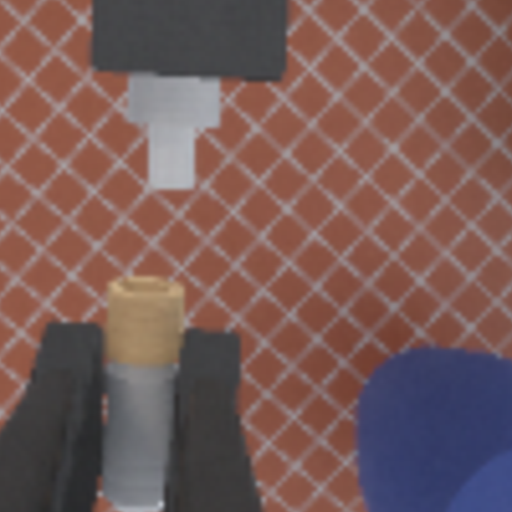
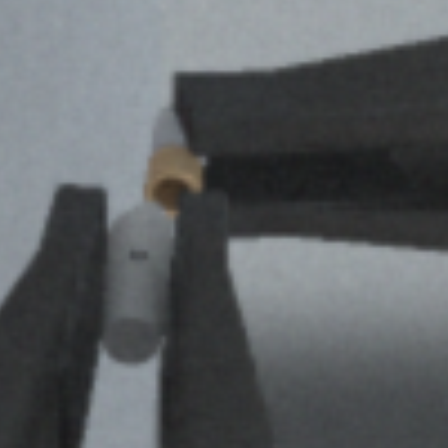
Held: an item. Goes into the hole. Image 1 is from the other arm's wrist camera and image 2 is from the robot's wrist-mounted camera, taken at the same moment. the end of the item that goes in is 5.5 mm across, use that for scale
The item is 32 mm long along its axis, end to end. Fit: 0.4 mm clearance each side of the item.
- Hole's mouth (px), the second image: [172, 195]
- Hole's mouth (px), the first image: [146, 285]
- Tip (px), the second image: [148, 216]
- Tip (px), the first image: [170, 186]
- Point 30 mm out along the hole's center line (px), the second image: [160, 297]
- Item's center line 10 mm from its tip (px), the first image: [173, 101]
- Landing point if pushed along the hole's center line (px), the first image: [166, 280]
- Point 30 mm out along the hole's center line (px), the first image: [155, 25]

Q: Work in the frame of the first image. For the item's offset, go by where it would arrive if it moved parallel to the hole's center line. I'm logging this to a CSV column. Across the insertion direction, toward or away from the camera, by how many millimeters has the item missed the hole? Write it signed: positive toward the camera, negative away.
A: -2.8

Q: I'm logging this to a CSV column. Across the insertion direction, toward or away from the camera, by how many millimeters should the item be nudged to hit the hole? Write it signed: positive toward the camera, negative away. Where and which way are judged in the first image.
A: 2.8

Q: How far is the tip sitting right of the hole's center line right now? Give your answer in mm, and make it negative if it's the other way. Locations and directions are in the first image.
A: 2.4

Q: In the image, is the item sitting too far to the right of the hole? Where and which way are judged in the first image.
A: Yes
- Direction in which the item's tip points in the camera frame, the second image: [0.01, -0.49, 0.87]
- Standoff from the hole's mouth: 11.4 mm
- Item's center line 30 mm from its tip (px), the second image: [132, 330]
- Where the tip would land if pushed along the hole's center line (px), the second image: [153, 181]
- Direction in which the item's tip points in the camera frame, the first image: [-0.06, 0.95, 0.29]
